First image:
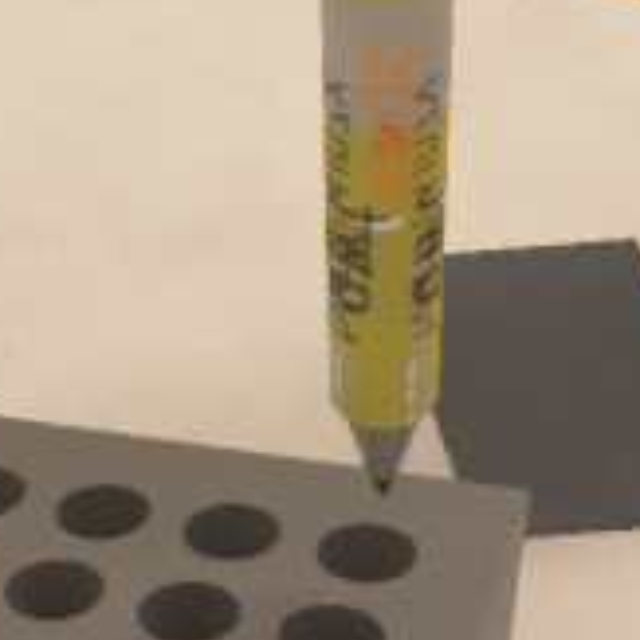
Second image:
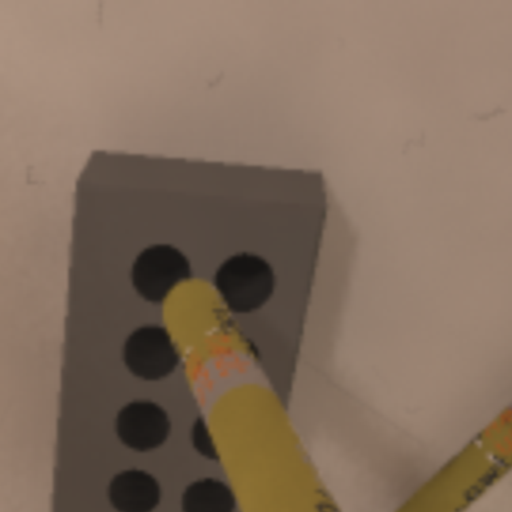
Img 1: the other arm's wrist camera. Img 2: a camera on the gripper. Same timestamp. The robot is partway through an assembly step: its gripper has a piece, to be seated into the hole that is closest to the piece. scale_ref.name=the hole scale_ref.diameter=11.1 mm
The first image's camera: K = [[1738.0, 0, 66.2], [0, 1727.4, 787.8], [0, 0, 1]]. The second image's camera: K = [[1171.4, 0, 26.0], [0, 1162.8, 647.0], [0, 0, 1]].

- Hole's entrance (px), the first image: (366,552)
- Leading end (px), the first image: (382,492)
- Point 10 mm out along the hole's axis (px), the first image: (371,475)
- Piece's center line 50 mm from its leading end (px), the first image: (386,56)
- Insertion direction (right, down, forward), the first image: [0.07, 0.73, 0.68]
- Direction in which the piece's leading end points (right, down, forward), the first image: [0.14, 0.57, 0.81]
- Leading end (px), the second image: (180,283)
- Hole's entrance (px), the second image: (161,274)
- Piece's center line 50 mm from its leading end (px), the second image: (233,394)
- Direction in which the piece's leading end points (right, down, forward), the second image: [-0.05, -0.58, 0.81]
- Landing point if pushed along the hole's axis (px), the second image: (183,265)
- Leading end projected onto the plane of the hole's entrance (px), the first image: (377,576)
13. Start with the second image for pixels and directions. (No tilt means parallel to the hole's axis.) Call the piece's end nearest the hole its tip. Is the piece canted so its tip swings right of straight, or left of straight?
Left
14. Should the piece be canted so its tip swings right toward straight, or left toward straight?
Right
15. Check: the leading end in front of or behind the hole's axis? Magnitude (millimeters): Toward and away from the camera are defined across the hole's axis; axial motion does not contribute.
In front, 2.5 mm
